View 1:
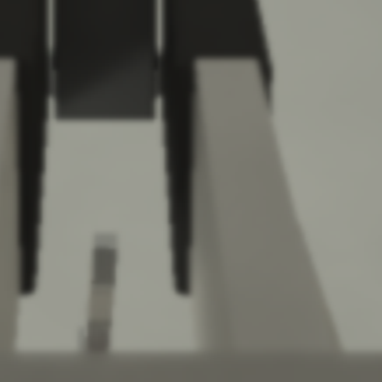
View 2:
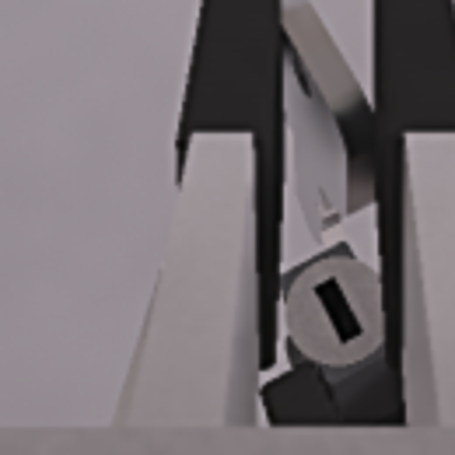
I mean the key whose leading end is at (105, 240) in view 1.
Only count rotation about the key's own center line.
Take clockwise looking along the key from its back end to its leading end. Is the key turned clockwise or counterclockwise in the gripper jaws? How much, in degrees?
counterclockwise, 26.8°

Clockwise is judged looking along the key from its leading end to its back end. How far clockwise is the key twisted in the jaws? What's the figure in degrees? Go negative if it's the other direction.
+26.8

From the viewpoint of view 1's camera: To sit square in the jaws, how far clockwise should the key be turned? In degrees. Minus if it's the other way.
-26.8

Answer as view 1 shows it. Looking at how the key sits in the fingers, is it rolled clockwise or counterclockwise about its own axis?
clockwise
